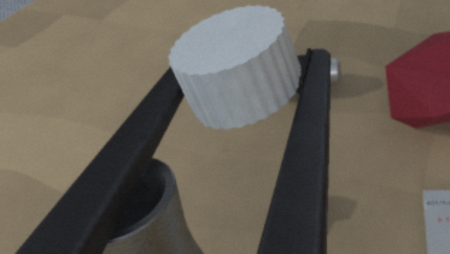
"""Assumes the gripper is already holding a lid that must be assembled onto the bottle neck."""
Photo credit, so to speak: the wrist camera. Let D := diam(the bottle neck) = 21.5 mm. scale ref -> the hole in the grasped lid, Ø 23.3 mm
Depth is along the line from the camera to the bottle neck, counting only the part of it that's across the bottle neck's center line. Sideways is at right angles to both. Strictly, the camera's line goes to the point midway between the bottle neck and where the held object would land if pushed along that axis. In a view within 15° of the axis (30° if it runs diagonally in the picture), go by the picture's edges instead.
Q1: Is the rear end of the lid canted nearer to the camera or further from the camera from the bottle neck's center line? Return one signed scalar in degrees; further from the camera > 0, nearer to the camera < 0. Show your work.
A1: If it were straight, the lid would be seen about 50° from end-on
It's seen about 55° from end-on
Its rear end leans 55 - 50 = 5° further from the camera, so its bottom points nearer to the camera
Answer: 5
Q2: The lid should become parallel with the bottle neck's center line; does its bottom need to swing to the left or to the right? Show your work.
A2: Bottom at x=248, y=88
10 mm back along its center line: x=236, y=57
If it were straight, that would be at x=244, y=57
The difference has a component of 8.0 px to the left
At about 4.3 px/mm, that's 8.0 / 4.3 = 1.9 mm
Its rear end leans asin(1.9 / 10) = 11° that way, so its bottom points to the right
Answer: Left
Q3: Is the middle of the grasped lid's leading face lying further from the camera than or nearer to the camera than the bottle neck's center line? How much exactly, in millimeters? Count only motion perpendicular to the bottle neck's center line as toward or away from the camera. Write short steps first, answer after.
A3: Bottom at x=248, y=88, bottle neck at x=119, y=195
Gap along the axis ≈ 4.2 mm
Pushed straight on, it lands at x=250, y=101
Its miss has a component of 51.2 px further from the camera
Scale that way ≈ 3.02 px/mm
Offset = 51.2 / 3.02 = 17.0 mm
Answer: Further, 17.0 mm
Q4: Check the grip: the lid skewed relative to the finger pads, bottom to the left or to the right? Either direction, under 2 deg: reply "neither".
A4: Right
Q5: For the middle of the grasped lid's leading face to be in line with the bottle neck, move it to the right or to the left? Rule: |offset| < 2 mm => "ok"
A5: Left
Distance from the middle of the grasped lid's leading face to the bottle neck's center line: 35.0 mm
